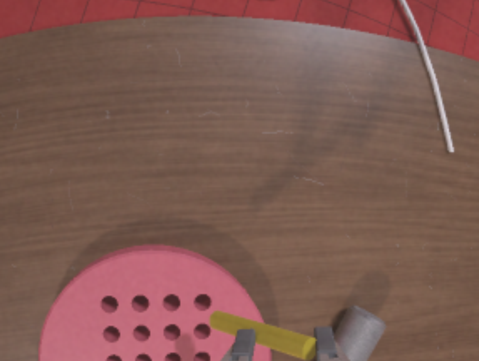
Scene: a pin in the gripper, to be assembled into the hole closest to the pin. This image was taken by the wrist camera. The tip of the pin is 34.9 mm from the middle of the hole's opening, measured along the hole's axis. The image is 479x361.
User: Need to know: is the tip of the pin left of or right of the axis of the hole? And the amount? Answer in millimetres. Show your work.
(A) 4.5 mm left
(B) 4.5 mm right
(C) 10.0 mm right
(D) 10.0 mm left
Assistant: Tip at (216, 319), hole at (202, 302)
Gap along the axis ≈ 34.9 mm
Pushed straight in, it lands at (209, 298)
Its miss has a component of 7.7 px right
Scale that way ≈ 1.73 px/mm
Offset = 7.7 / 1.73 = 4.5 mm
=> B
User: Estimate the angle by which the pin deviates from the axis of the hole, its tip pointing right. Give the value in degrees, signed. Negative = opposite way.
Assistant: -32
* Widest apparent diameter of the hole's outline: 18 px
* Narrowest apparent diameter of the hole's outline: 17 px
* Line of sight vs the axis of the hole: 19°
